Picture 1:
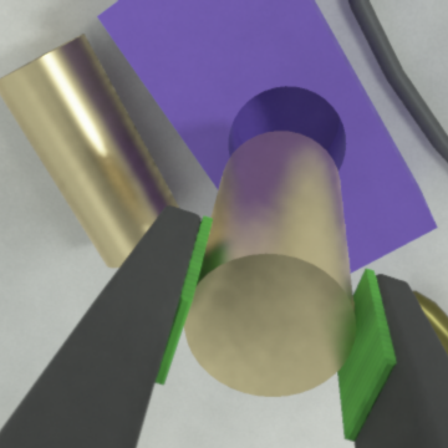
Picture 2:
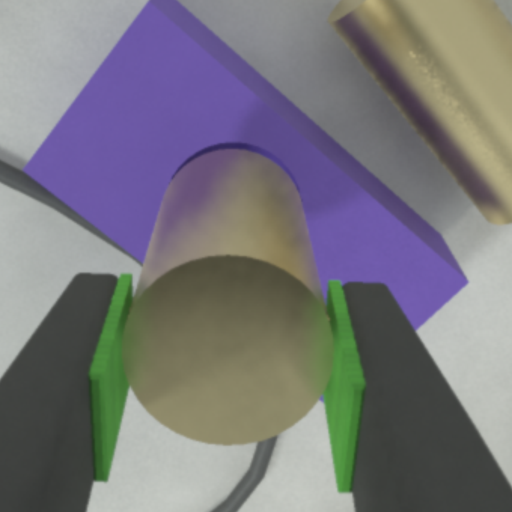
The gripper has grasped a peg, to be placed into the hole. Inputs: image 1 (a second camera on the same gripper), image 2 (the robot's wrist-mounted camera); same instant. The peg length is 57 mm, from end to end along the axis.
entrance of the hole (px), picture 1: [286, 146]
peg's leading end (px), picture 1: [280, 189]
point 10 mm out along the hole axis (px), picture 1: [286, 158]
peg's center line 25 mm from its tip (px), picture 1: [276, 238]
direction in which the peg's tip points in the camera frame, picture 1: [0.08, -0.52, 0.85]
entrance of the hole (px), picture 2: [232, 210]
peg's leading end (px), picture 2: [231, 220]
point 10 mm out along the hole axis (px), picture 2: [232, 227]
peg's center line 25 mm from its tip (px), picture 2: [229, 267]
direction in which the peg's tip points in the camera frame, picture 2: [0.06, -0.43, 0.90]
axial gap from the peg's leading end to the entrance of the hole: 19 mm
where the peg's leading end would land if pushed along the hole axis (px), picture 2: [232, 190]
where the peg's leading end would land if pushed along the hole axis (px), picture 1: [281, 162]
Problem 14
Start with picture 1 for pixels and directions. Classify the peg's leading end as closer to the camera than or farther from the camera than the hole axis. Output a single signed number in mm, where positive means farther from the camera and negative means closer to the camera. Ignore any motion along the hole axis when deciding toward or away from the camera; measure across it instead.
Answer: +4
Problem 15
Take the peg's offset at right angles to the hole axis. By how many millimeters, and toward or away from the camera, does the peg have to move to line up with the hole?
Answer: 4 mm toward the camera.
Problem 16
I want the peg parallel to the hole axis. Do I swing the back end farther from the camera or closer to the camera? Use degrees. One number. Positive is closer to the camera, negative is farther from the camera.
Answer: +2
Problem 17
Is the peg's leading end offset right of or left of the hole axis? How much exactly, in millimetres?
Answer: 1 mm left
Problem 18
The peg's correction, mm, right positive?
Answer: 1 mm
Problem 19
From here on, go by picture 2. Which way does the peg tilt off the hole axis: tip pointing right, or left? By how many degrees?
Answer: 0 degrees
